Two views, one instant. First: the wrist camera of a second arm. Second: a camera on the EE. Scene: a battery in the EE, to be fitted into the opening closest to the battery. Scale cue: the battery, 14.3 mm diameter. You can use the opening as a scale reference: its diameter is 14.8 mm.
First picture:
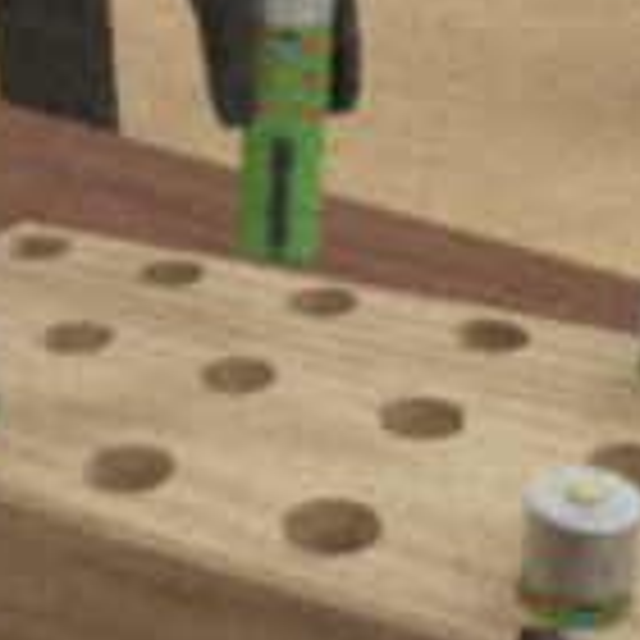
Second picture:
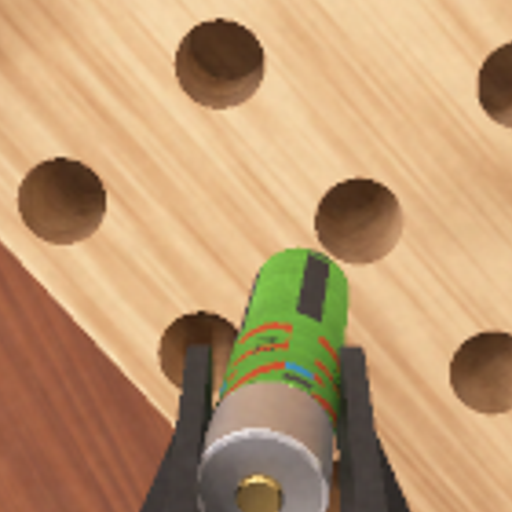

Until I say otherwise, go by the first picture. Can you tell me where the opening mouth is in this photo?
[236, 375]

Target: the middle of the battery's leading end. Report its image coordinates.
[276, 253]

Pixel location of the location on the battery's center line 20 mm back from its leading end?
[282, 140]

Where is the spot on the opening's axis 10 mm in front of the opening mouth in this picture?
[235, 323]

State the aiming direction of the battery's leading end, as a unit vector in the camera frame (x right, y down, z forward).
[-0.04, 0.95, 0.31]

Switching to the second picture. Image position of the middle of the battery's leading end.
[301, 291]

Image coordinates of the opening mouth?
[359, 221]

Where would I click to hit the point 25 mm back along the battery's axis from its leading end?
[284, 375]

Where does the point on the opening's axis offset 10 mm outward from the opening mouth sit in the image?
[363, 238]

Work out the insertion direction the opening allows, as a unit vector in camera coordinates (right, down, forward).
[0.00, -0.14, 0.99]

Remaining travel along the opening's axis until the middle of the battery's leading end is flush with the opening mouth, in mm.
19.7 mm

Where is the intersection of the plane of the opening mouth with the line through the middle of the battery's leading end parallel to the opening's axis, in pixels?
[298, 252]

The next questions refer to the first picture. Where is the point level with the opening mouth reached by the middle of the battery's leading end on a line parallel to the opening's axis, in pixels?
[277, 352]

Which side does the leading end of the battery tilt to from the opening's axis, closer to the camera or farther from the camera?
closer

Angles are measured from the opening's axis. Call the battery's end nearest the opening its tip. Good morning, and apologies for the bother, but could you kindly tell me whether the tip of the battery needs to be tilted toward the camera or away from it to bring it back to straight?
Away

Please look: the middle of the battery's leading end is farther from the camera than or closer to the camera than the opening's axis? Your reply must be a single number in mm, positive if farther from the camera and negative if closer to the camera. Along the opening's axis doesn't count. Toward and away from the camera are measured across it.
8.4

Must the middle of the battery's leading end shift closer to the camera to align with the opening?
yes

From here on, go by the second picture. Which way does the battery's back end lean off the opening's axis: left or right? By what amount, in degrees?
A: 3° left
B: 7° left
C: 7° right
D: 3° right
B

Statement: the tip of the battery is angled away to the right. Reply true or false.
true

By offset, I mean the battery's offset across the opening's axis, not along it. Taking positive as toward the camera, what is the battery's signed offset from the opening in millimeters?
-3.5 mm

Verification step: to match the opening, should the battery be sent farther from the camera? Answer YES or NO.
NO

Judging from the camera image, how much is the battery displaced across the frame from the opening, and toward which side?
10.7 mm toward the left

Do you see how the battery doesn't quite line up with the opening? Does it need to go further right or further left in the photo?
It needs to go further right.
